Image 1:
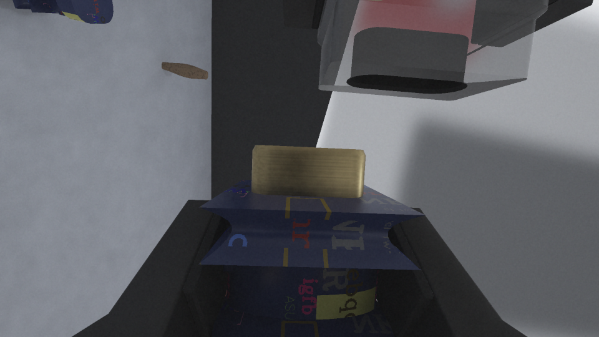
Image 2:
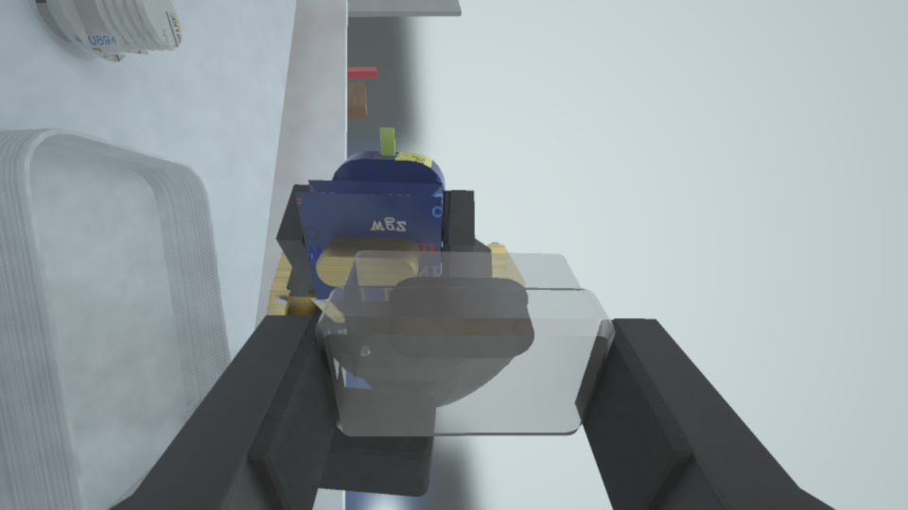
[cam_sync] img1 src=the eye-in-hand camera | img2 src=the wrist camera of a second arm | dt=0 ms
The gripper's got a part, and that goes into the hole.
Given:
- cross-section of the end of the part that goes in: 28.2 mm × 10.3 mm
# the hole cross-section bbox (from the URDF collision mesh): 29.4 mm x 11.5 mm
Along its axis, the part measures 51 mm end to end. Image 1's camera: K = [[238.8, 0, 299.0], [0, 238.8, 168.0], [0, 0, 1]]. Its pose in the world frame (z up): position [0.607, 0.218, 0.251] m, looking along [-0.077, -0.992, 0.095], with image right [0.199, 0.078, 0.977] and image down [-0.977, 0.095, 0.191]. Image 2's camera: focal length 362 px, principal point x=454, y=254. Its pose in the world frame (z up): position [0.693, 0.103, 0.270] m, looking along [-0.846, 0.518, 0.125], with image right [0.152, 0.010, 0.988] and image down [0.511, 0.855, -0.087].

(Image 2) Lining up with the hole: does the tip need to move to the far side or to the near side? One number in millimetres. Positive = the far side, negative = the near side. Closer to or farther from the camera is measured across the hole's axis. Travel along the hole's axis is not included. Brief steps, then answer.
Image 2: tip at x=365, y=273, hole at x=459, y=301
Image 1: tip at x=309, y=147, hole at x=404, y=85
Let g be the gap along the axis, d the offset away from image 2's camera, and s the offset to the right in image 2
s ≈ -23.7 mm
In image 2 it looks 9.3 mm out along the axis: 0.62 g - 0.76 d - 0.18 s = 9.3
In image 1 it looks 14.1 mm out along the axis: 0.97 g - 0.24 d + 0.07 s = 14.1
Solving: g = 18.3 mm, d = 8.3 mm
Final answer: -8.3

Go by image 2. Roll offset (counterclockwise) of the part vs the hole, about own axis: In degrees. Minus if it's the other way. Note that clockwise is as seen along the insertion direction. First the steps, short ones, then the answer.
Across its tip, its midline runs from x=317, y=271 to x=414, y=274
Matched to the hole, that would run from x=317, y=271 to x=414, y=274
So it's rolled about 0°
Final answer: 0

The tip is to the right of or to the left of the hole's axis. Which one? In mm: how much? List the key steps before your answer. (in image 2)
Tip at x=365, y=273, hole at x=459, y=301
Gap along the axis ≈ 18.5 mm
Pushed straight in, it lands at x=351, y=318
Its miss has a component of 104.6 px left
Scale that way ≈ 4.41 px/mm
Offset = 104.6 / 4.41 = 23.7 mm
Final answer: 23.7 mm left

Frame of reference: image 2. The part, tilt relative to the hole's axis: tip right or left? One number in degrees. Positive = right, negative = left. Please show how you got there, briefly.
Tip at x=365, y=273
50 mm back along its center line: x=392, y=202
If it were straight, that would be at x=389, y=201
The difference has a component of 3.8 px right
At about 2.59 px/mm, that's 3.8 / 2.59 = 1.5 mm
Its back end leans asin(1.5 / 50) = 2° that way, so its tip points left
Final answer: -2
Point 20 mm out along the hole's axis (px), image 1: x=396, y=159
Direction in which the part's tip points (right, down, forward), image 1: [0.04, -1.00, -0.08]
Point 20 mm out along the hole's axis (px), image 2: x=456, y=255
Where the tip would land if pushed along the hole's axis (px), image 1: x=315, y=71
